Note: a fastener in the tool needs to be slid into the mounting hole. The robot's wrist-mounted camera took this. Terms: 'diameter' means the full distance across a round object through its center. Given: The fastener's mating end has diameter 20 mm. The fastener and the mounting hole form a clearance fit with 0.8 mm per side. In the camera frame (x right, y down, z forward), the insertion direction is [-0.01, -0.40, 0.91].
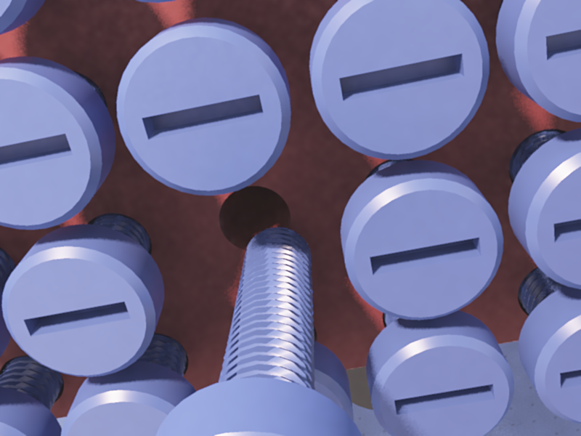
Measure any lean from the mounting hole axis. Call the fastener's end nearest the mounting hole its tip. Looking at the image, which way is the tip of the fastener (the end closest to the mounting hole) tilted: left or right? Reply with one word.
right
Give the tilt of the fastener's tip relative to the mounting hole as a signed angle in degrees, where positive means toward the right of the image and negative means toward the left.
+2°
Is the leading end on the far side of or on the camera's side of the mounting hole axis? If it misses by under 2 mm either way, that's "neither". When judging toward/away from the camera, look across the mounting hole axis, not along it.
far side
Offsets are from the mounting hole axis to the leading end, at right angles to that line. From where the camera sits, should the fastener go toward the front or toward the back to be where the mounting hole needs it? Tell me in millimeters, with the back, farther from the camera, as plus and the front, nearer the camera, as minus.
-8.5 mm
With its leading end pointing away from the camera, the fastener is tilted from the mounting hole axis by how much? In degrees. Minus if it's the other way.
2
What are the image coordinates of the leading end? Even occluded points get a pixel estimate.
(278, 256)
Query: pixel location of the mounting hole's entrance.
(254, 219)
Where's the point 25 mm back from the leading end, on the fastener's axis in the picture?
(274, 297)
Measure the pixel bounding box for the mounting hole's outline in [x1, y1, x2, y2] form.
[219, 185, 290, 251]
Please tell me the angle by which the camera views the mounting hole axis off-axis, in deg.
24
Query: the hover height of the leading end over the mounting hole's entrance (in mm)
6.5
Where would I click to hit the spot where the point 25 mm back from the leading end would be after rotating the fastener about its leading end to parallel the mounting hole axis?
(277, 300)
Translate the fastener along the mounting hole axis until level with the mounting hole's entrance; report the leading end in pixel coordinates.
(278, 246)
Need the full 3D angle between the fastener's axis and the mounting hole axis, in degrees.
3
